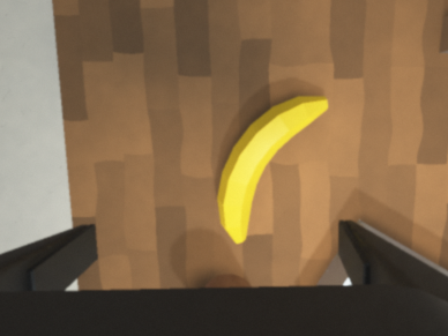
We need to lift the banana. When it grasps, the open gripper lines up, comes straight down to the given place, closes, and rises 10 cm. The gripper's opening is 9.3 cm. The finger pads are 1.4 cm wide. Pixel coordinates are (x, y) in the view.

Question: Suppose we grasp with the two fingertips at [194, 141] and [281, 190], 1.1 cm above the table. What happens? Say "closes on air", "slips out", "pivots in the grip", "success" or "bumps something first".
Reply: success
